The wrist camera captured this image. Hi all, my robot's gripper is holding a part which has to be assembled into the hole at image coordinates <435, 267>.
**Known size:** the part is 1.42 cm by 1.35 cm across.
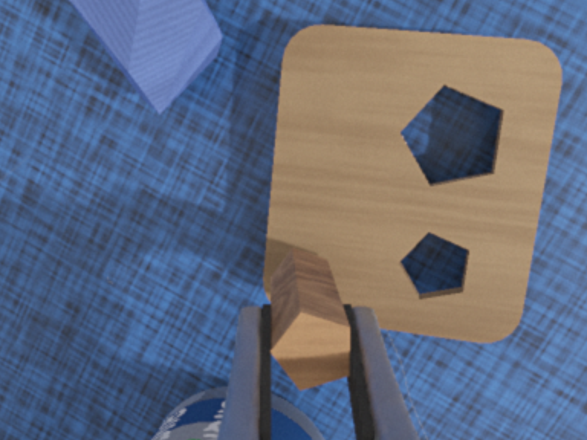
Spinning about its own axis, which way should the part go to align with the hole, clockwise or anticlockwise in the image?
It should go clockwise.
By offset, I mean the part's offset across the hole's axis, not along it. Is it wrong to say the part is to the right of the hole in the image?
Yes
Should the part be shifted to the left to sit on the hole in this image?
No
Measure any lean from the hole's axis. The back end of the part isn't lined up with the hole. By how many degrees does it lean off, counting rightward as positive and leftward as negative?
+11°
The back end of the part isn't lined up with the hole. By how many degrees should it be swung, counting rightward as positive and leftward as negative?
-11°
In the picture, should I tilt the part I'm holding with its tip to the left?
No
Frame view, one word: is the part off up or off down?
down
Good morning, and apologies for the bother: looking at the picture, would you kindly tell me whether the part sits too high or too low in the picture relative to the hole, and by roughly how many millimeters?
Too low, by 3 mm
